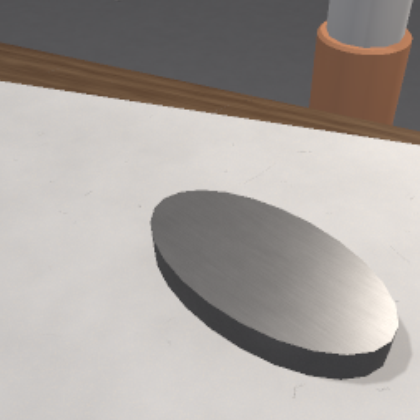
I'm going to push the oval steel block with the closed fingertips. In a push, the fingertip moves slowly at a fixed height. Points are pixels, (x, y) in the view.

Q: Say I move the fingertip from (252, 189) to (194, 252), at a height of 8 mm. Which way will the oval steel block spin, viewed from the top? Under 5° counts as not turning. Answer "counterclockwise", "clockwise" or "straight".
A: counterclockwise
